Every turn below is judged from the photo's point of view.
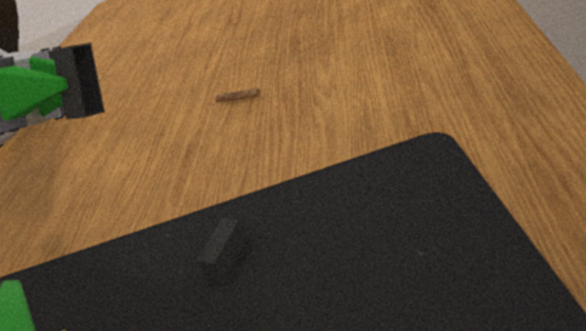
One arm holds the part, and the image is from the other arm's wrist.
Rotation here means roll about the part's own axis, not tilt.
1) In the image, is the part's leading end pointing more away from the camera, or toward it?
toward
